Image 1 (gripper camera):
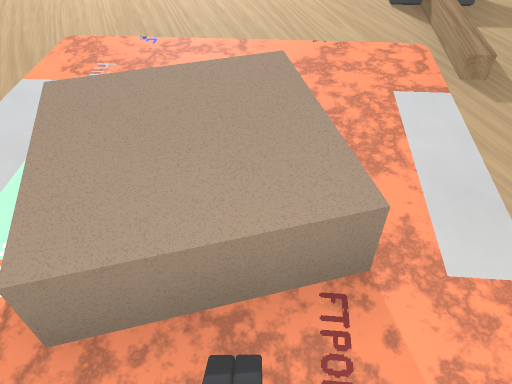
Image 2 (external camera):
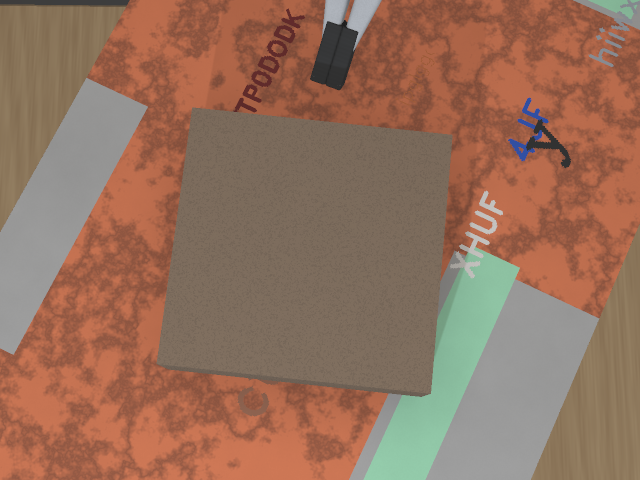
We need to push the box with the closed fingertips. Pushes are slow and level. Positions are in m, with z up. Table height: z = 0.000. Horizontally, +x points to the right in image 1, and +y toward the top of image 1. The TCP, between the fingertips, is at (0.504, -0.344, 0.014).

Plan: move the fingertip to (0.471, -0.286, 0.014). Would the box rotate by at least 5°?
Yes

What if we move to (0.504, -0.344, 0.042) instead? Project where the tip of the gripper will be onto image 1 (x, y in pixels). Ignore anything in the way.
(231, 340)

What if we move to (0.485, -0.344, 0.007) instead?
(190, 379)

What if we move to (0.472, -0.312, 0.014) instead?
(168, 300)
